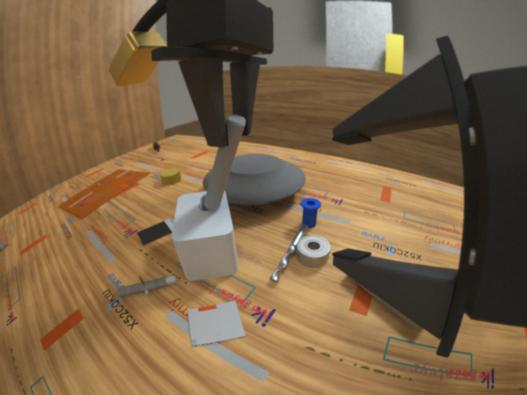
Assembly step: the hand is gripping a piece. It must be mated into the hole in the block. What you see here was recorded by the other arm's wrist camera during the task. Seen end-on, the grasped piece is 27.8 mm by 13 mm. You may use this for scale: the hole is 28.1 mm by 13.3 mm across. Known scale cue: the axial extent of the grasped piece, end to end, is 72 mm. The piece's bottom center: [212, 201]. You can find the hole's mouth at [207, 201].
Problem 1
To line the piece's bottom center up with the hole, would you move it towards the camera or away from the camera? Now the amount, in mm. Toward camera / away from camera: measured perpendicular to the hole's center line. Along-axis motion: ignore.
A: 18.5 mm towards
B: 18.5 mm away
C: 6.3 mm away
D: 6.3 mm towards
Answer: C
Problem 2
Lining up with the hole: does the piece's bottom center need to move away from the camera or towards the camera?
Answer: away
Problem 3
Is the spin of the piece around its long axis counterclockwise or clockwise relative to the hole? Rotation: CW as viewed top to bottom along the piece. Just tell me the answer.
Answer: clockwise
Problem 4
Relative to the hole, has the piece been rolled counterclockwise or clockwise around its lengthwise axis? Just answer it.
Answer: clockwise
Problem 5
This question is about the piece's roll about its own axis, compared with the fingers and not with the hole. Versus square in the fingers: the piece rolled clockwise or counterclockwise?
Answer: counterclockwise
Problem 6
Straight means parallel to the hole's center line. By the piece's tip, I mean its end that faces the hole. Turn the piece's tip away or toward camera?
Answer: toward
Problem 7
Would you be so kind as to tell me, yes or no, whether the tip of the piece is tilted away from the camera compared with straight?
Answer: Yes
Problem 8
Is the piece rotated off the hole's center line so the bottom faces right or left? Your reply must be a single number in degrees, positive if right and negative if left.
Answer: -19
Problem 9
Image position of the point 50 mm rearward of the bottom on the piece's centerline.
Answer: [228, 146]
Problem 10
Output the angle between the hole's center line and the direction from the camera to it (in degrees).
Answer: 61°
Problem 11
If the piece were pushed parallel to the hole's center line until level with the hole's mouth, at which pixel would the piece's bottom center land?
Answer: [213, 204]
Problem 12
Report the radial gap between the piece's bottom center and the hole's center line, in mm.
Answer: 7.9 mm
